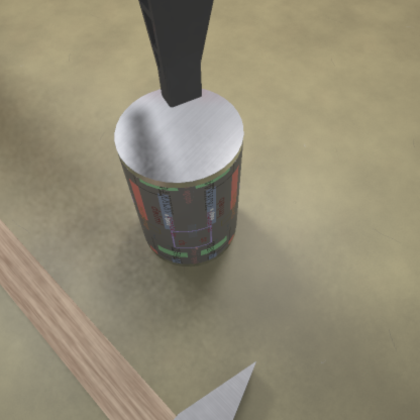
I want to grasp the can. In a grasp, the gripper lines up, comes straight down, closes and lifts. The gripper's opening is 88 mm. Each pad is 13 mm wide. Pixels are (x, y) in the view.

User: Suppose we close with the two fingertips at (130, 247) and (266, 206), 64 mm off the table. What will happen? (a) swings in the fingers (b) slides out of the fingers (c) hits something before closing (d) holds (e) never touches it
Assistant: b
